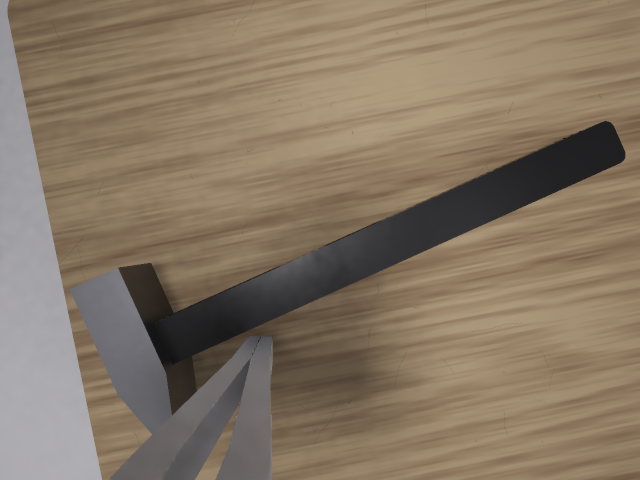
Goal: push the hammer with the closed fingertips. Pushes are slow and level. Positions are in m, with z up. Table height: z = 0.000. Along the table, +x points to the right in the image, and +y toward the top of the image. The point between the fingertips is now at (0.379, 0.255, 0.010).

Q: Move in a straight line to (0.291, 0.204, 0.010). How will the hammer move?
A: It slides, and turns clockwise by about 45° (seen from above).

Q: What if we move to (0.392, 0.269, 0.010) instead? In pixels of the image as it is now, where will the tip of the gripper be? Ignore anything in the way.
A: (288, 321)

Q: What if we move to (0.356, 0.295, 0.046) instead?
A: (177, 278)
